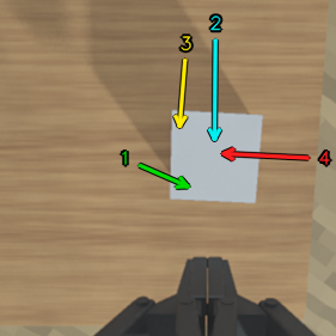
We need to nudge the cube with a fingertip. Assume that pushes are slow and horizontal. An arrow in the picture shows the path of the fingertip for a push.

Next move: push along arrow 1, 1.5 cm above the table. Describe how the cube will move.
It slides, and turns counterclockwise by about 30° (seen from above).

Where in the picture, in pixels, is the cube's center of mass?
(214, 154)
